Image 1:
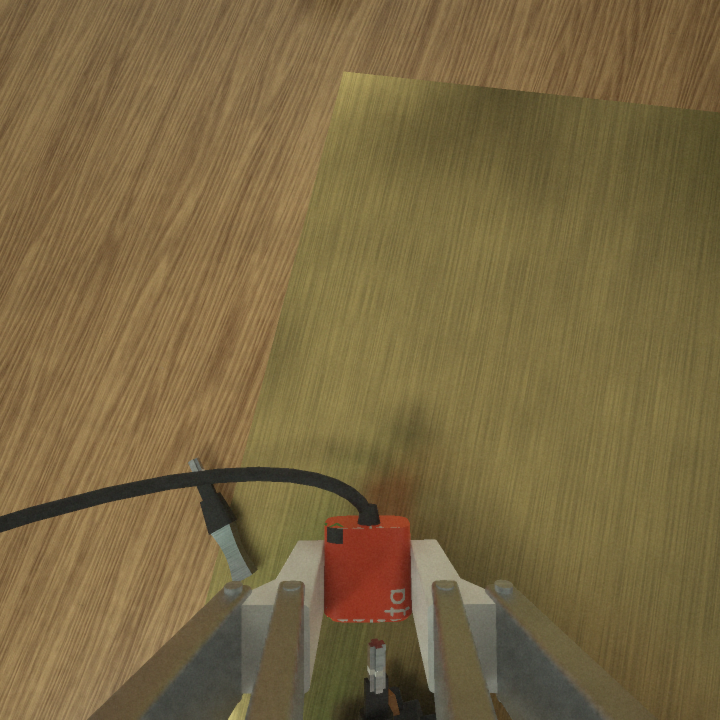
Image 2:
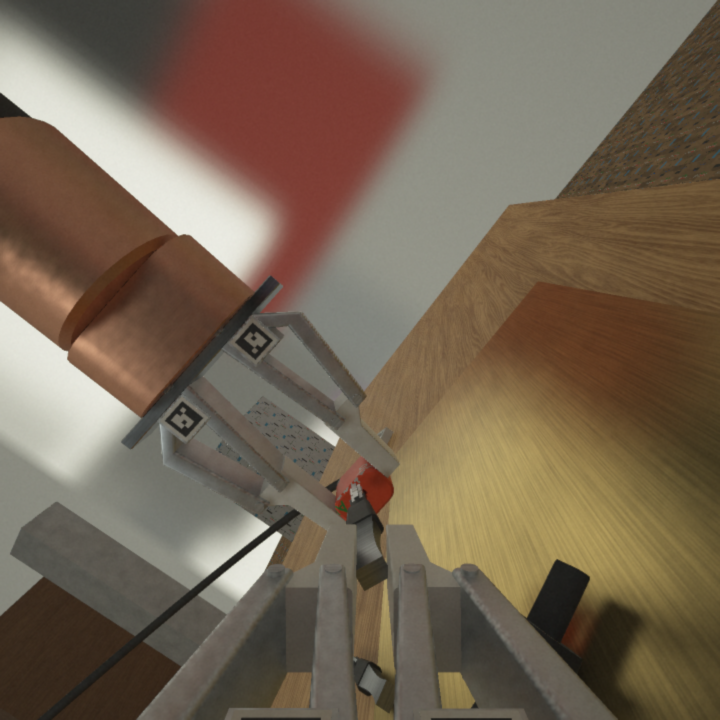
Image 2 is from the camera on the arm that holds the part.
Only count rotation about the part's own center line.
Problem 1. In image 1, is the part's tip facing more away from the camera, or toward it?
Toward
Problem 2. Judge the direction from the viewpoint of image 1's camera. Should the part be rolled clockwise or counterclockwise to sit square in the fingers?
Counterclockwise
